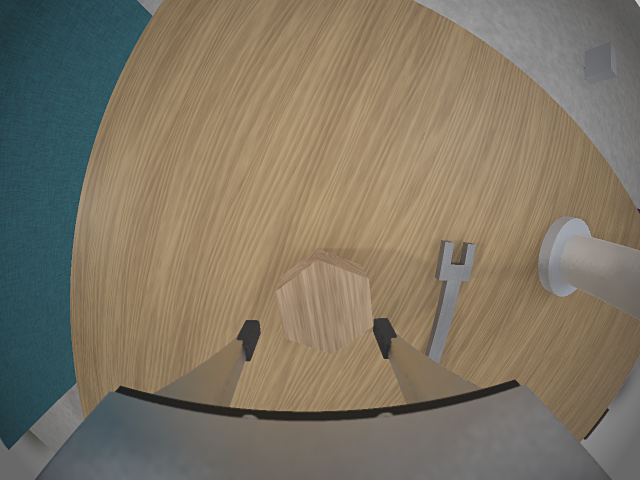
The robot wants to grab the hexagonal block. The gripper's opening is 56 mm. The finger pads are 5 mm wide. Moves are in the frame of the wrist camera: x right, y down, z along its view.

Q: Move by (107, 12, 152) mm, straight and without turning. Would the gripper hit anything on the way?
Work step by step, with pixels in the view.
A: Path of the gripper's tip: (316, 327) to (416, 290)
Height above the table: 96 mm to -49 mm
After 77 mm, a finger hits the hexagonal block at (331, 311).
Answer: Yes
